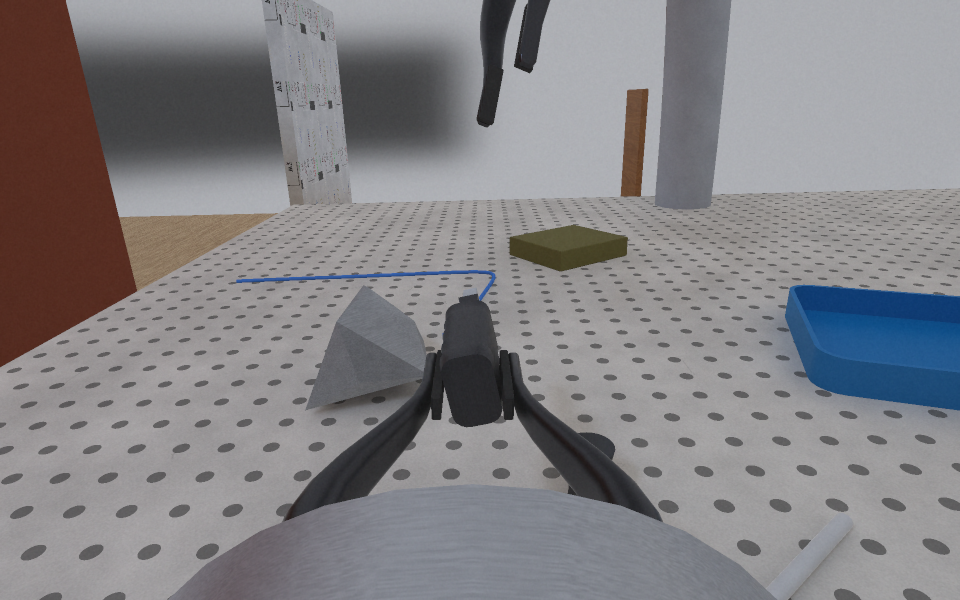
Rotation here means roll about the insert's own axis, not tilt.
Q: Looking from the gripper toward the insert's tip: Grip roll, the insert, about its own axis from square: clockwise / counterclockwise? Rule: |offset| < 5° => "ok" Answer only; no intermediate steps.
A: counterclockwise

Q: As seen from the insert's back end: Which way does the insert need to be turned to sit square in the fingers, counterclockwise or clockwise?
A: clockwise

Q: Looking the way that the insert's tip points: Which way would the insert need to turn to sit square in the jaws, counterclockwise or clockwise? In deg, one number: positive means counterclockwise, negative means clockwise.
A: -12
